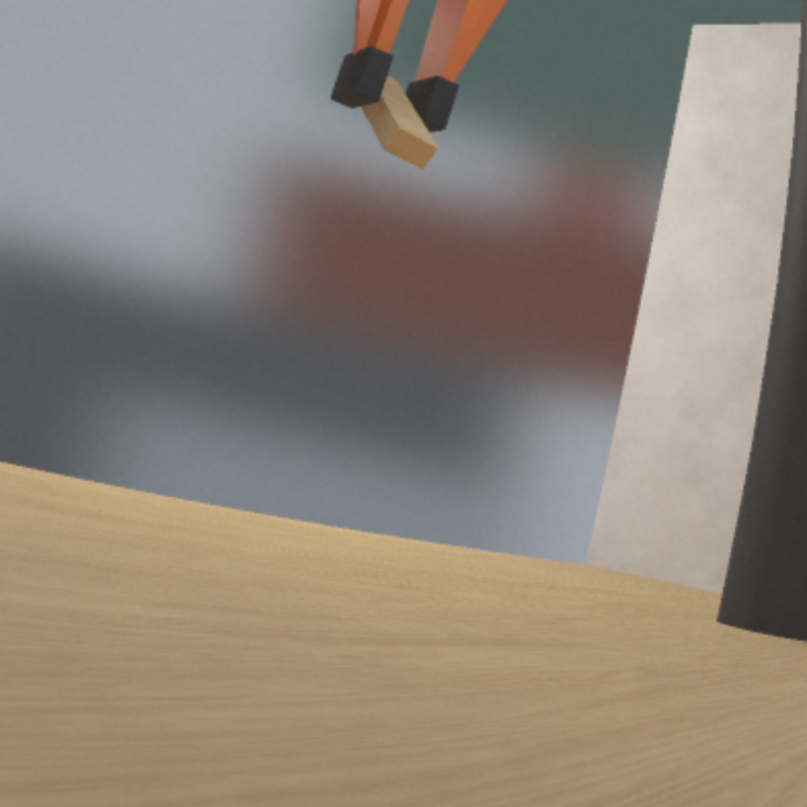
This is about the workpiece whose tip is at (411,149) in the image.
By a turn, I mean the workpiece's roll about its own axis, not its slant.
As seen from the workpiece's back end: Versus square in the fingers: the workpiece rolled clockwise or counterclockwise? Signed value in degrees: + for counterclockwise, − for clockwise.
+6
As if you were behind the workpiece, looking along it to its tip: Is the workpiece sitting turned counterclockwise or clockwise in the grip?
Counterclockwise
